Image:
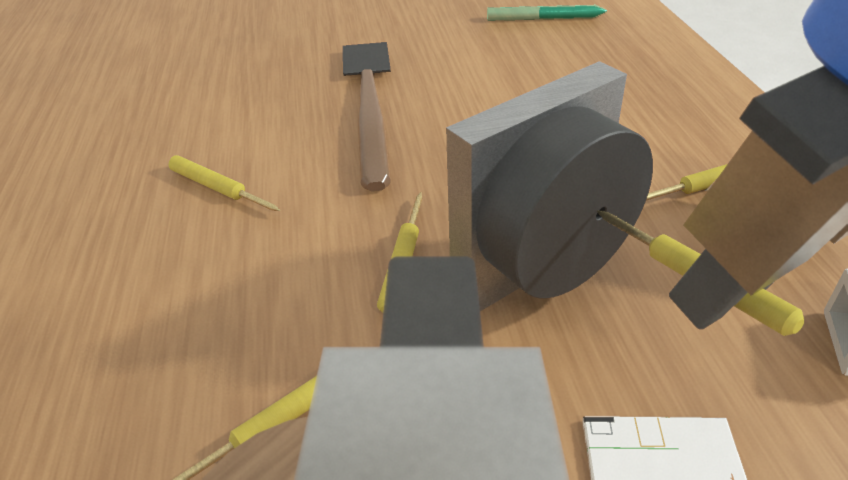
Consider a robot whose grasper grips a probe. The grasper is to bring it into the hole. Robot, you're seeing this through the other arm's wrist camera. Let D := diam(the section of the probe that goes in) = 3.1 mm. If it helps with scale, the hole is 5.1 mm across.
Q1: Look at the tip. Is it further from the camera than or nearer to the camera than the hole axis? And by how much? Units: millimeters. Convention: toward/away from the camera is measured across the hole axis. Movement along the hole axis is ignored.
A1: nearer, 4 mm

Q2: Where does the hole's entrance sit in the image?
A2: x=601, y=213

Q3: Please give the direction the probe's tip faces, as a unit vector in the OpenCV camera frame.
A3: [-0.52, -0.44, 0.73]

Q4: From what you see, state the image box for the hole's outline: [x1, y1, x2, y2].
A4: [596, 207, 606, 219]

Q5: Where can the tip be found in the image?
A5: x=597, y=211

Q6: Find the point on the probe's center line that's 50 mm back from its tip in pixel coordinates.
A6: x=712, y=276

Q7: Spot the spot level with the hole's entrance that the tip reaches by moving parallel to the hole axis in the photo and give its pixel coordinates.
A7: x=596, y=210

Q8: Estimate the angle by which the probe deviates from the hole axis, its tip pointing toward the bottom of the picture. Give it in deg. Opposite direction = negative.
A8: 3

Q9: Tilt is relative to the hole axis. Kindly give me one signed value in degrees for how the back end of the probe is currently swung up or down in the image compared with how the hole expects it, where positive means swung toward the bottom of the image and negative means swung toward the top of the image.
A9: -3°

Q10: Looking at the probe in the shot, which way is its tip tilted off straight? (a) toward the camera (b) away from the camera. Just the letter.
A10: b

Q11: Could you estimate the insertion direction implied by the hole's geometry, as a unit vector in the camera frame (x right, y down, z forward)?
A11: [-0.59, -0.52, 0.62]

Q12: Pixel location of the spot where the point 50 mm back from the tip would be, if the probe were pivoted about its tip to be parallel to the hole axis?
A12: x=715, y=288
